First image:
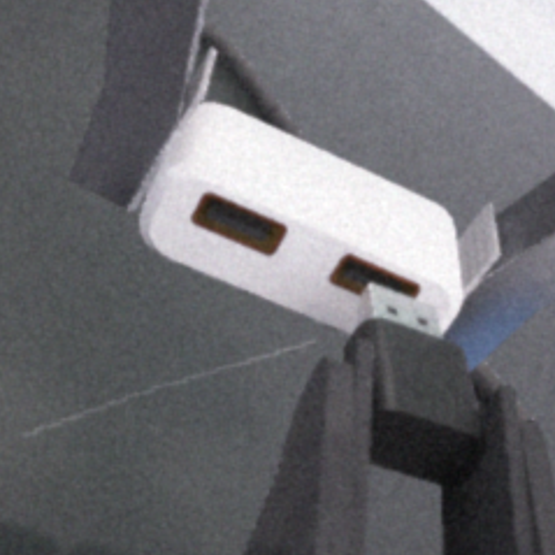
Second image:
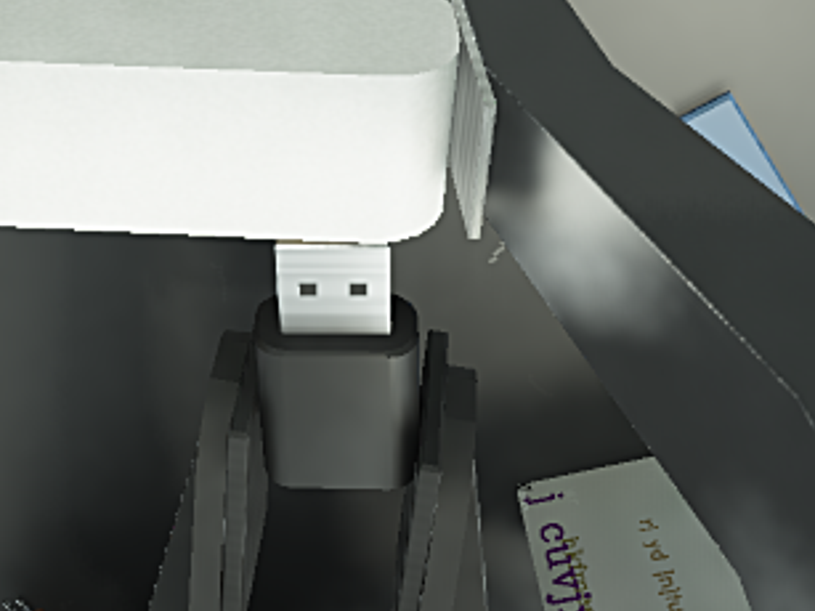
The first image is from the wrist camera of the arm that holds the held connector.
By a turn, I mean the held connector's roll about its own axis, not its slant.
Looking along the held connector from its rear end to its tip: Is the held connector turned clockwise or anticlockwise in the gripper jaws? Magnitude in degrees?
clockwise, 6°
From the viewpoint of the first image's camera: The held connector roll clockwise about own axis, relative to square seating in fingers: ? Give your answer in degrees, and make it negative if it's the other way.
6
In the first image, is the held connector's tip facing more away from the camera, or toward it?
away
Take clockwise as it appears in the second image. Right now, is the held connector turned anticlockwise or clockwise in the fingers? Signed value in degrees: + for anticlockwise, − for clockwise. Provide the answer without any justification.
6
